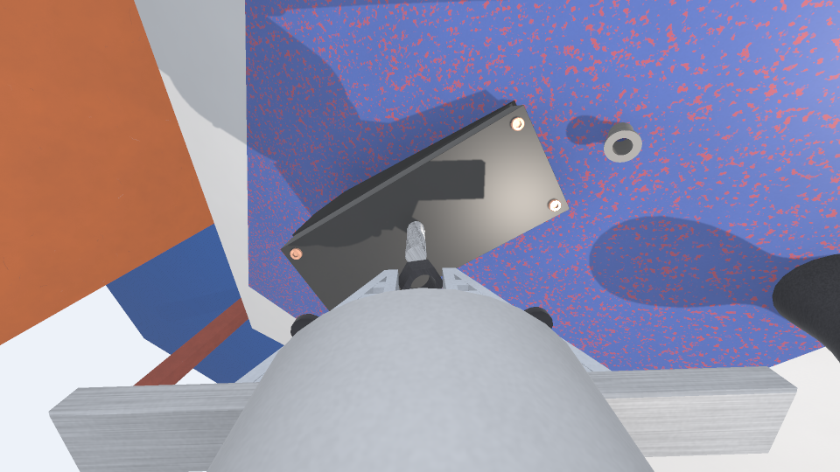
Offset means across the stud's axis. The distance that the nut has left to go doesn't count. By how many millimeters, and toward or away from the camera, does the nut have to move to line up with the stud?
3.4 mm toward the camera.
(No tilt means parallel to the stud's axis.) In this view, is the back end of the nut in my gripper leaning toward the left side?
No
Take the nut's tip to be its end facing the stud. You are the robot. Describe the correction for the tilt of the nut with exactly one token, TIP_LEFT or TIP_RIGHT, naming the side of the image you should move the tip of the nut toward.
TIP_RIGHT
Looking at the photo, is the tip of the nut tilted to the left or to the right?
To the left.
